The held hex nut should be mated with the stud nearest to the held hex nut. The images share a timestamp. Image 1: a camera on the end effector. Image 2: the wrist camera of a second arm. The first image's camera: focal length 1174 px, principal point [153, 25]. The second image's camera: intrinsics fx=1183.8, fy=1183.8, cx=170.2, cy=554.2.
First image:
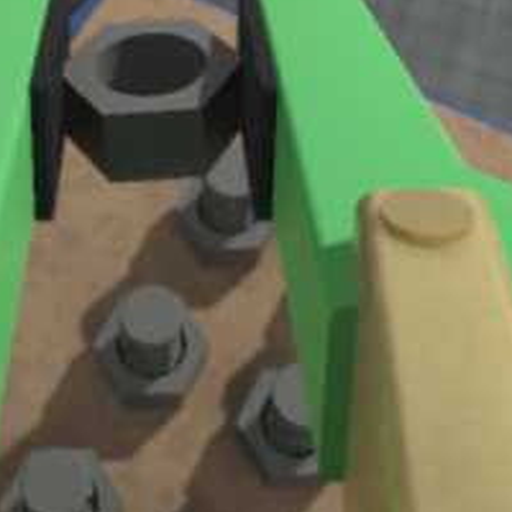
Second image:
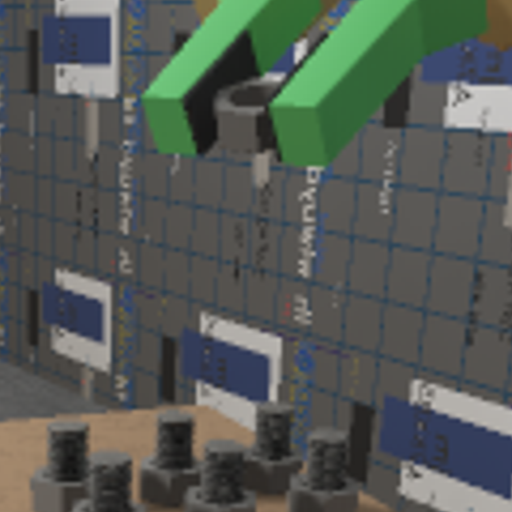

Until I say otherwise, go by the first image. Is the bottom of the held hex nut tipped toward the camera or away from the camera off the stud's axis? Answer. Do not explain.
Toward
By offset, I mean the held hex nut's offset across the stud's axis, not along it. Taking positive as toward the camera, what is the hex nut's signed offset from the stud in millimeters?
+5 mm
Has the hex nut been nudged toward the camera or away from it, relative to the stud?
Toward it
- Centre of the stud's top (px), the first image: [151, 314]
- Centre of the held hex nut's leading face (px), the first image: [156, 132]
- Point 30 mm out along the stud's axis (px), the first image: [150, 200]
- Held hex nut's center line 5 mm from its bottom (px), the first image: [152, 82]
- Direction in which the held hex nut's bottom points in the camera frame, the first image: [0.07, 0.85, 0.53]
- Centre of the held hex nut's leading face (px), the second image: [258, 135]
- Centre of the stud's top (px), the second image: [224, 445]
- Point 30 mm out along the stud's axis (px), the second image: [234, 277]
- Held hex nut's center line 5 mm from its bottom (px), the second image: [256, 106]
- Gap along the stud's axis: 53 mm
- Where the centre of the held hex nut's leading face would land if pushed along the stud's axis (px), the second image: [238, 438]
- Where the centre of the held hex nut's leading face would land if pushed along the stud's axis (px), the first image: [155, 357]
